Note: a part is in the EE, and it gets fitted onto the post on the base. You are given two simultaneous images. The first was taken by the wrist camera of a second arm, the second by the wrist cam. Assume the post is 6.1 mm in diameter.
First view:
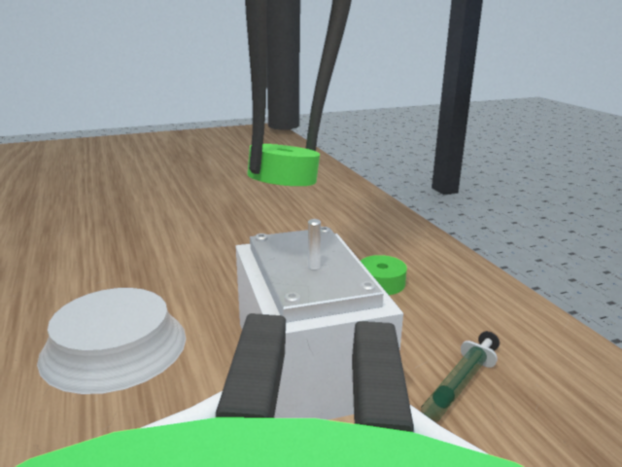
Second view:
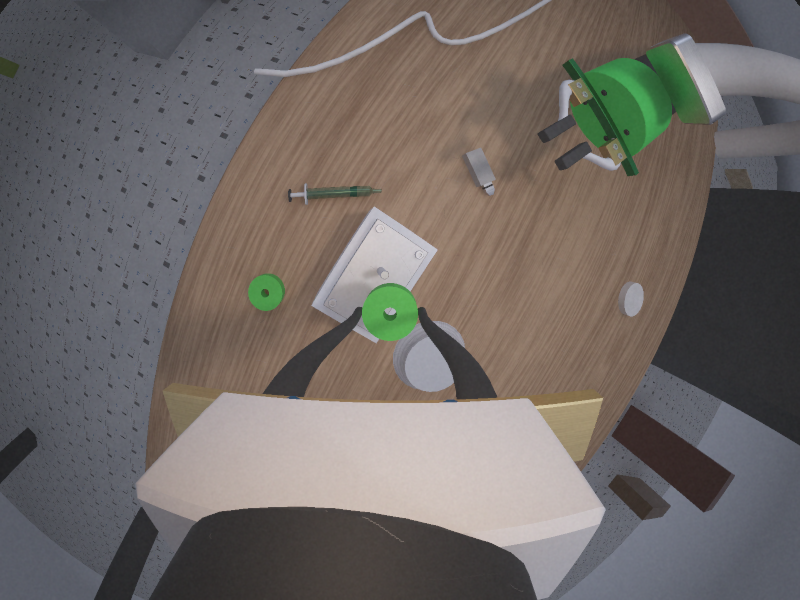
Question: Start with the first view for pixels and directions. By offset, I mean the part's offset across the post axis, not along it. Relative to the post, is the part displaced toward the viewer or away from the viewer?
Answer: Away from the viewer
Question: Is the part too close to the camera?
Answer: No.
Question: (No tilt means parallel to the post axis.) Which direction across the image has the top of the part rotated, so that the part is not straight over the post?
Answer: Right
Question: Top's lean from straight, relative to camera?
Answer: 7.7° away from the camera.
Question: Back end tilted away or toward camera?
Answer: away
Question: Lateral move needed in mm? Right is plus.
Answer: 15 mm
